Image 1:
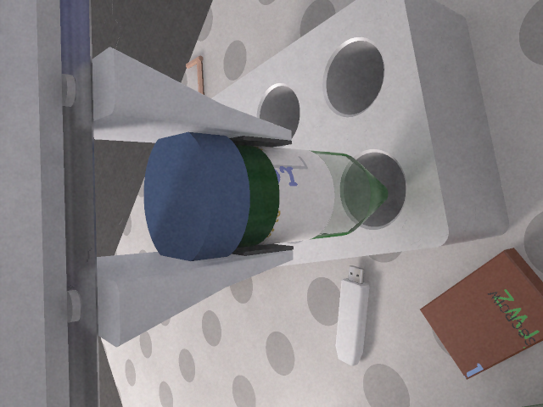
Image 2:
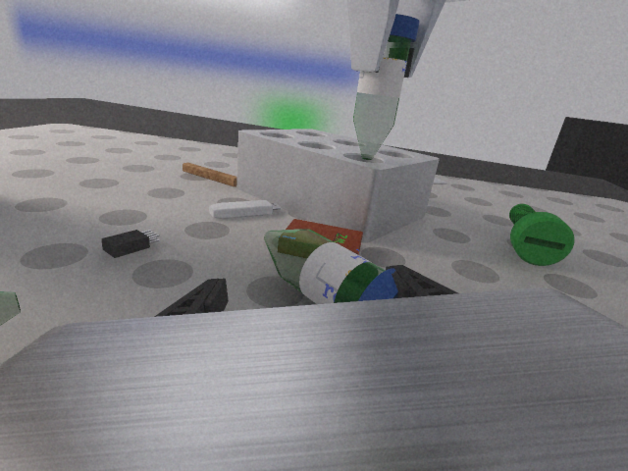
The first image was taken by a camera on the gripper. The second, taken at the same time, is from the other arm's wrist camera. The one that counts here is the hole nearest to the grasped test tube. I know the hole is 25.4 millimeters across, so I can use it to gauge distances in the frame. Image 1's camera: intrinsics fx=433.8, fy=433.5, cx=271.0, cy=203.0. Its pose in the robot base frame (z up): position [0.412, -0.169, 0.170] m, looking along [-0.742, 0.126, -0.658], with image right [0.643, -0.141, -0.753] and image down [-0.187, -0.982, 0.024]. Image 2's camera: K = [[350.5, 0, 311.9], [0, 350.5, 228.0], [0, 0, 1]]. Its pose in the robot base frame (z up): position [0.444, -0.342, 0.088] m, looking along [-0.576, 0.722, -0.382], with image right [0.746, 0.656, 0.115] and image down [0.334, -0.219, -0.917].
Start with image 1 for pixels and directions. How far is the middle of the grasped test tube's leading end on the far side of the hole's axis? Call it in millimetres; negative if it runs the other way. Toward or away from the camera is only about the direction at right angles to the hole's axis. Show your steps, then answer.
Image 1: tip at [380, 193], hole at [371, 189]
Image 2: tip at [367, 158], hole at [364, 157]
Let g be the gap along the axis, d the offset away from image 1's camera, and s the offset downward in image 1
s ≈ 1.4 mm
In image 1 it looks -3.0 mm out along the axis: 0.59 g + 0.81 d - 0.01 s = -3.0
In image 2 it looks -0.5 mm out along the axis: 0.98 g + 0.12 d - 0.13 s = -0.5
Solving: g = 0.1 mm, d = -3.8 mm
Final answer: -3.8
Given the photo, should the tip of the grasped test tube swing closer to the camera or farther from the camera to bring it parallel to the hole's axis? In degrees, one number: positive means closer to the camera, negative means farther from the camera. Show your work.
Tip at [380, 193]
50 mm back along its center line: [265, 195]
If it were straight, that would be at [265, 195]
The difference has a component of 0.1 px farther from the camera
At about 2.53 px/mm, that's 0.1 / 2.53 = 0.0 mm
Its tail end leans asin(0.0 / 50) = 0° that way
Final answer: 0
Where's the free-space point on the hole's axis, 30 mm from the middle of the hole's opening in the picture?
[309, 189]
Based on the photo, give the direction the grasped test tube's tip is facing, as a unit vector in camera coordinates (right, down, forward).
[0.75, -0.02, 0.66]
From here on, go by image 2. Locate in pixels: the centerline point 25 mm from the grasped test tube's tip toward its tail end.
[374, 117]
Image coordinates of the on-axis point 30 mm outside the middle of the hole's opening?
[372, 108]
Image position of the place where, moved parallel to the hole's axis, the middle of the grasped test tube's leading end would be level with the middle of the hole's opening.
[367, 159]
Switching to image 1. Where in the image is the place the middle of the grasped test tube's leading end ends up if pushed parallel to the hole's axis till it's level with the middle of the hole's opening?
[380, 193]
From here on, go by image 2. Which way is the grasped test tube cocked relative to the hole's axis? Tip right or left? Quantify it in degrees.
0°
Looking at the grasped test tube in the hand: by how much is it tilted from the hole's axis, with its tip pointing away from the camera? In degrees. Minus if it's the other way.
0
